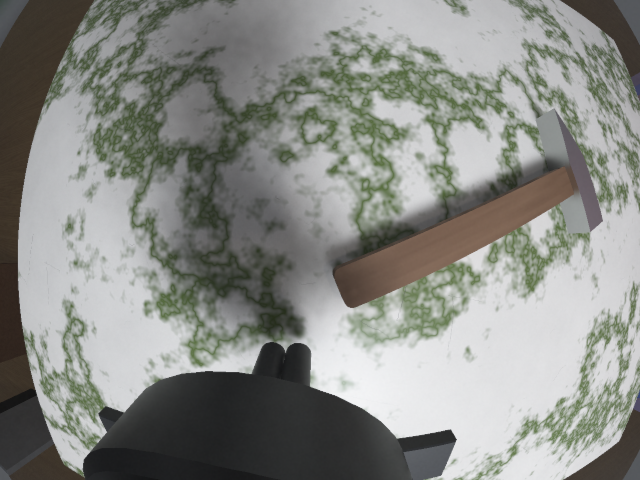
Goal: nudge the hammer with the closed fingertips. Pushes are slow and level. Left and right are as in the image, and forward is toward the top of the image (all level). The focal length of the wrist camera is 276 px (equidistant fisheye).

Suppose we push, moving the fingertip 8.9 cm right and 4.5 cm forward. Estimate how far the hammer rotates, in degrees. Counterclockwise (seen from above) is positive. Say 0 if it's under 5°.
0

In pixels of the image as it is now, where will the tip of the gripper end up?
[449, 266]
